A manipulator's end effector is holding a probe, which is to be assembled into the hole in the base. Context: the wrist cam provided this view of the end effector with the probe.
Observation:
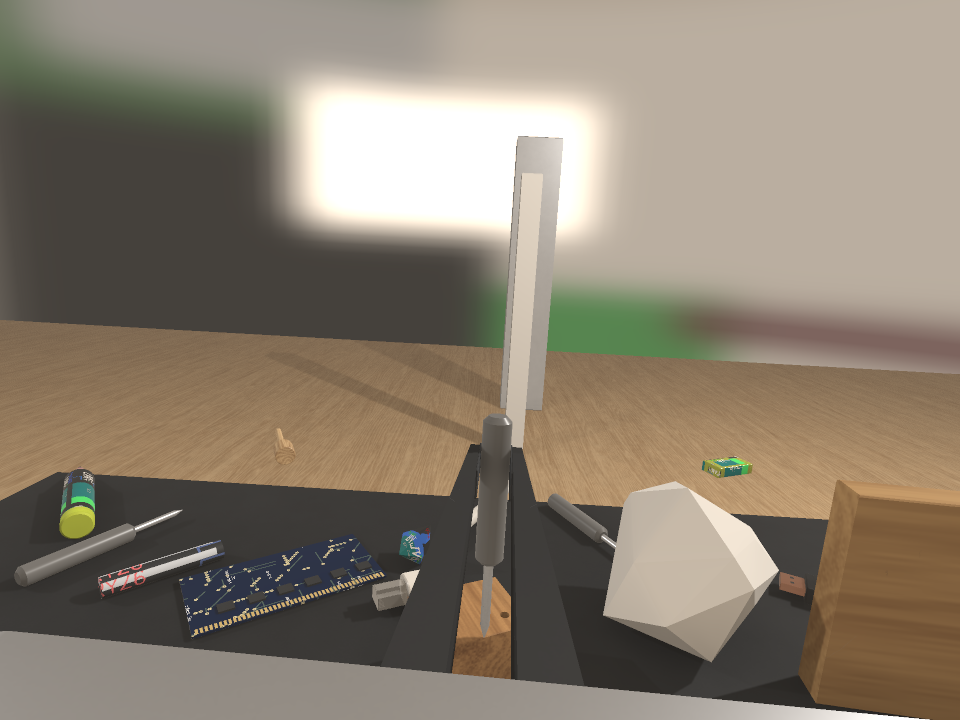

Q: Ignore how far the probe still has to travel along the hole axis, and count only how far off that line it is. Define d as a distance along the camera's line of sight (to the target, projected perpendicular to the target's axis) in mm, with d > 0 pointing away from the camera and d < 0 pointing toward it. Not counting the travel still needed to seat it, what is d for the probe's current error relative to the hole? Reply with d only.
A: -14.3
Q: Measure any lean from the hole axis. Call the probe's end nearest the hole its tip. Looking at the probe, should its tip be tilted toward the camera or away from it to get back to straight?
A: away
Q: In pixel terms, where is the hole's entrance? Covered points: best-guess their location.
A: [504, 614]
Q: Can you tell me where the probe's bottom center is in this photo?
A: [484, 637]
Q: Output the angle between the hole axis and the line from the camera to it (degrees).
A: 54°
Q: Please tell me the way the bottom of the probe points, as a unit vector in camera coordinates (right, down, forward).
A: [-0.05, 0.99, 0.16]
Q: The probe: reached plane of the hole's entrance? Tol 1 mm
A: yes
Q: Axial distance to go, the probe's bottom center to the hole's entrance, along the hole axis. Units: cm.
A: 0.02 cm
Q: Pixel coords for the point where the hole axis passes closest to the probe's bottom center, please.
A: [504, 614]
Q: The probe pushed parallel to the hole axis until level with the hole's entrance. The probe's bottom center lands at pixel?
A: [483, 637]
